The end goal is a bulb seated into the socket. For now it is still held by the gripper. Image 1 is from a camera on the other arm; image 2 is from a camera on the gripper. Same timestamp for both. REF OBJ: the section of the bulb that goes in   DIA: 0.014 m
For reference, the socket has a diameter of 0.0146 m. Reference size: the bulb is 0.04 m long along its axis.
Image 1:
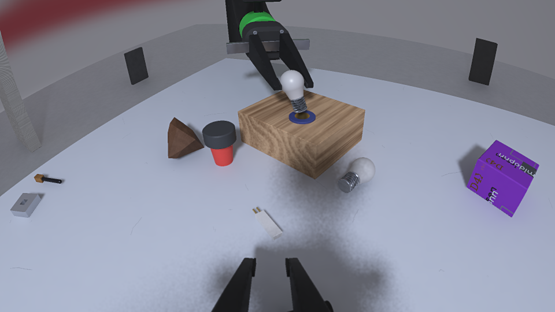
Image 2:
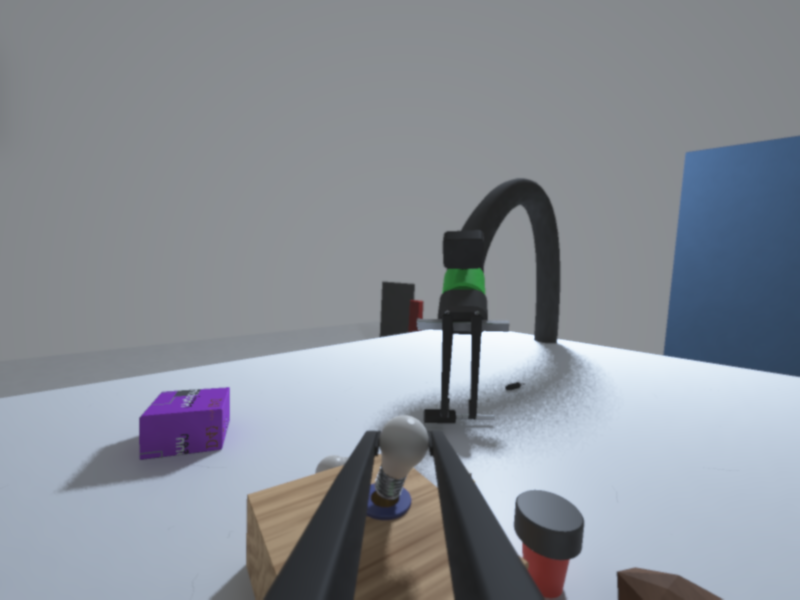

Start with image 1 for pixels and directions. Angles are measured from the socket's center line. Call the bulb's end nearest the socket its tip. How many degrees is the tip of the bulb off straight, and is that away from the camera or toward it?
9°, toward the camera
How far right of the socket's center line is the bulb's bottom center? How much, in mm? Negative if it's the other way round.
-1.3
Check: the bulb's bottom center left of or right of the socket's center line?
left
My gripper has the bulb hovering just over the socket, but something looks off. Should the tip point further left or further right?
Further left.
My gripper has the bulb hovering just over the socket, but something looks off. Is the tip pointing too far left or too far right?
Too far right.
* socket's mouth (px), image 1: (302, 115)
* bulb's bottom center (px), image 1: (300, 110)
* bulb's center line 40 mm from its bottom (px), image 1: (288, 71)
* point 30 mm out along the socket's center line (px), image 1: (302, 87)
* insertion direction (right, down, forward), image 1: [0.05, 0.82, 0.57]
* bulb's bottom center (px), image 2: (387, 488)
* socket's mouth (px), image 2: (385, 497)
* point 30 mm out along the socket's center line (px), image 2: (387, 439)
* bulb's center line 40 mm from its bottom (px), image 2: (410, 422)
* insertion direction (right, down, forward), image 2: [-0.05, 1.00, 0.08]
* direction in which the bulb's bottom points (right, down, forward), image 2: [-0.28, 0.92, 0.29]
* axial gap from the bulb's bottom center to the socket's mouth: 5.6 mm
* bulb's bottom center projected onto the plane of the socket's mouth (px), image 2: (387, 498)
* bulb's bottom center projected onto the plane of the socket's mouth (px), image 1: (300, 115)
